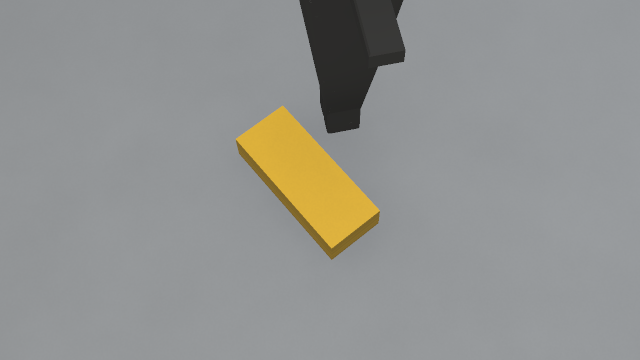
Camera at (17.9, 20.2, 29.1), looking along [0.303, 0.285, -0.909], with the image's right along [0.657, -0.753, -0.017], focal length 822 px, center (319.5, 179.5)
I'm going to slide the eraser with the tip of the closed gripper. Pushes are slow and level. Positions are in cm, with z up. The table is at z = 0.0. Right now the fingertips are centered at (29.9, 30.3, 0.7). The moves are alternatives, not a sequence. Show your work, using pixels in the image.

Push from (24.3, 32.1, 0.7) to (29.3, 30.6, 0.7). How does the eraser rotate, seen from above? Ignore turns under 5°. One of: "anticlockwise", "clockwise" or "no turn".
Center of mass: (306, 181)
Path: (206, 187) to (323, 122)
Looking along the push, its line passes 1.8 cm left of the center of mass.
Pushing on the left turns it clockwise.
Answer: clockwise

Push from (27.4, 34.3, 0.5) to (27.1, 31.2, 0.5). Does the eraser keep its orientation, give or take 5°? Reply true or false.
Center of mass: (306, 181)
Path: (221, 101) to (273, 152)
Looking along the push, its line passes 0.1 cm right of the center of mass.
That leaves almost no lever to turn it.
Answer: true

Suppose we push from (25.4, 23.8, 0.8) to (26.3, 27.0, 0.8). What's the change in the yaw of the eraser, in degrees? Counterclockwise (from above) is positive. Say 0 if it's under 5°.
Center of mass: (306, 181)
Path: (395, 305) to (342, 230)
The line of the push goes through the center of mass.
That leaves almost no lever to turn it.
Answer: 0
